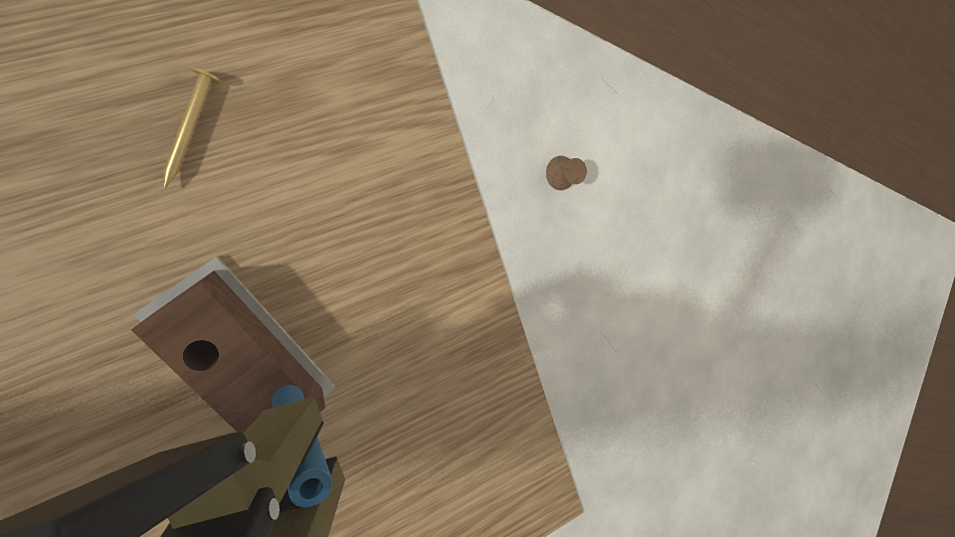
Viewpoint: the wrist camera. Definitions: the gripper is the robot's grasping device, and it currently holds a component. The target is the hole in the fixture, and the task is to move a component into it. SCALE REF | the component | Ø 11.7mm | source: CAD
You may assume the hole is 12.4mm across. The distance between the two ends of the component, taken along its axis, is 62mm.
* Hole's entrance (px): x=201, y=355
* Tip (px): x=287, y=399
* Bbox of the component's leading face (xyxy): [271, 385, 303, 413]
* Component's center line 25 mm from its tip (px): x=295, y=428
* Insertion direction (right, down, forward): [-0.35, -0.12, 0.93]
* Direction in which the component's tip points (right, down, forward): [-0.45, -0.16, 0.88]
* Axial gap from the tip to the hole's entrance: 12.1 mm
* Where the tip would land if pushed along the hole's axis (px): x=288, y=388

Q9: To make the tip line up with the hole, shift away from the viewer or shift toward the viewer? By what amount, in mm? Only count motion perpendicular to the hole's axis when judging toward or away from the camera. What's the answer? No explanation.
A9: Toward, 7.3 mm

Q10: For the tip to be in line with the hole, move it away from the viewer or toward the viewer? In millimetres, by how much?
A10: Toward, 7.3 mm

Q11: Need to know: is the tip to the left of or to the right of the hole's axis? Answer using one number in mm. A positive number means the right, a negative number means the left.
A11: 34.8

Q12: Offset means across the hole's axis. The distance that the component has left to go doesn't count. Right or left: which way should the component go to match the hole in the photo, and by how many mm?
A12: Left, 34.8 mm

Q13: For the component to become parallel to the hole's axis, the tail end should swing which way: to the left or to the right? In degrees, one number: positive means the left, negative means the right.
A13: 6.9

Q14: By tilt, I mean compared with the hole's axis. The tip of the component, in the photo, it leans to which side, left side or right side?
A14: left

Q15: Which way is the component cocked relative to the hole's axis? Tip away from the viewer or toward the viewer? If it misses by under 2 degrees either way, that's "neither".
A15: neither
